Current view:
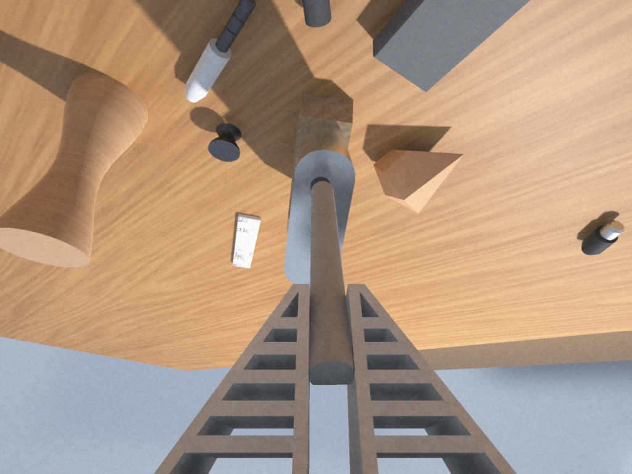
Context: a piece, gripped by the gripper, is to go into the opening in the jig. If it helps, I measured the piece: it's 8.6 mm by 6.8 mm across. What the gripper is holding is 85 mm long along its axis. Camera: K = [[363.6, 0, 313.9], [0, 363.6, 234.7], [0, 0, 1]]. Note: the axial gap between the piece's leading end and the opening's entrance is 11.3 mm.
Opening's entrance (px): (320,186)
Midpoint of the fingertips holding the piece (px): (328,294)
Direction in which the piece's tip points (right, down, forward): [0.00, -0.51, 0.86]
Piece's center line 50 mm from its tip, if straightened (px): (326,258)
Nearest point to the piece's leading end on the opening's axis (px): (320,196)
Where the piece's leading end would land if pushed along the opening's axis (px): (321,181)

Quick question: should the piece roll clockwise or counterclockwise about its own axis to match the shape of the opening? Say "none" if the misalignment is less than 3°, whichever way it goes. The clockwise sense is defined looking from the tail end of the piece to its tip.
Clockwise

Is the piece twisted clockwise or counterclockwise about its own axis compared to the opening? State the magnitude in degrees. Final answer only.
Counterclockwise, 7.6°

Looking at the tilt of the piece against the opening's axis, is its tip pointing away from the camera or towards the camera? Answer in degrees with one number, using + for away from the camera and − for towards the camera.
-3.1

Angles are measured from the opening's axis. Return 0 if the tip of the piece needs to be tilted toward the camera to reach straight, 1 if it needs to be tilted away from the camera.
1

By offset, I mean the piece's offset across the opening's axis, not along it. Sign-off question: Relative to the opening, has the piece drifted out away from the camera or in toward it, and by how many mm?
In toward the camera, 2.3 mm

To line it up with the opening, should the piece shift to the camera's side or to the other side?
the other side
